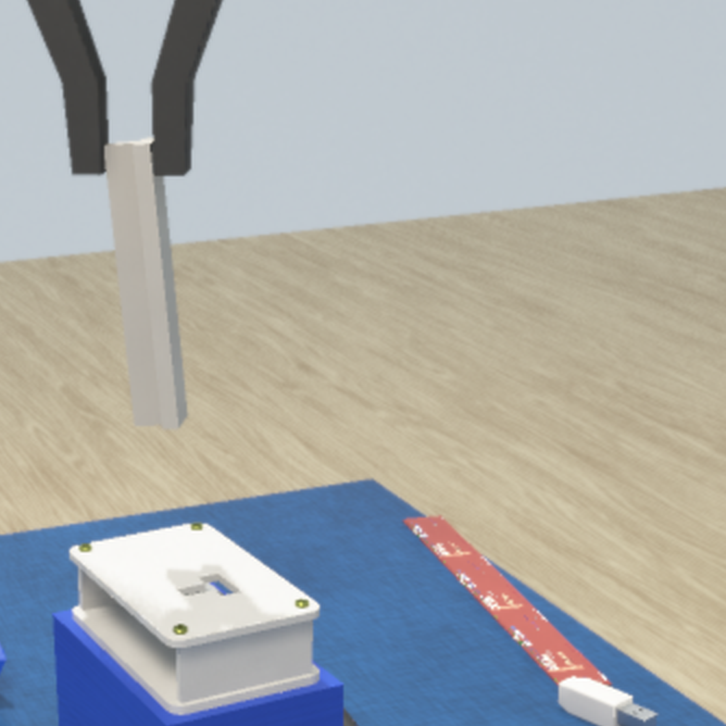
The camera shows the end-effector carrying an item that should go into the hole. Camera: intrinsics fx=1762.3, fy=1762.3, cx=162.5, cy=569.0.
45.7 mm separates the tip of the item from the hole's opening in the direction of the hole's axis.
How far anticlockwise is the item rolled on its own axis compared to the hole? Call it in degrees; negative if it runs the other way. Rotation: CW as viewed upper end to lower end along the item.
-36
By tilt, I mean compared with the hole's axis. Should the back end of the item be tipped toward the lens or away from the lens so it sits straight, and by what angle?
Toward the lens, 3°
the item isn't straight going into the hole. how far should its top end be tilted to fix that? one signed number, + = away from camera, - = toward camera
-3°
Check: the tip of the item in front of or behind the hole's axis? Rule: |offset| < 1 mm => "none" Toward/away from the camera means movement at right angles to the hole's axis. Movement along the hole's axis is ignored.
Behind
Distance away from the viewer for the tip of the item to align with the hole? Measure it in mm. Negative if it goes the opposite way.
-34.1
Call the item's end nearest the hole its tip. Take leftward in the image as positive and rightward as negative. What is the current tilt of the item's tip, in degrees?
-4°
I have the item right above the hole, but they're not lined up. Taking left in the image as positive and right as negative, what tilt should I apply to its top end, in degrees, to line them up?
-4°
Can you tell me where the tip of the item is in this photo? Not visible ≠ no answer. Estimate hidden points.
[159, 423]
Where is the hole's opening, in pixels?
[205, 586]
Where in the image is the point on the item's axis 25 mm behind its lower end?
[151, 350]
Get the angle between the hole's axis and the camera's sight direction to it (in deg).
67°
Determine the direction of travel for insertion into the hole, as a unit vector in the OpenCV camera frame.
[0.03, 0.92, 0.38]
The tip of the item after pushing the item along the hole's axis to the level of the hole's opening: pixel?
[163, 549]
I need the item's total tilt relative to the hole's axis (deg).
5°
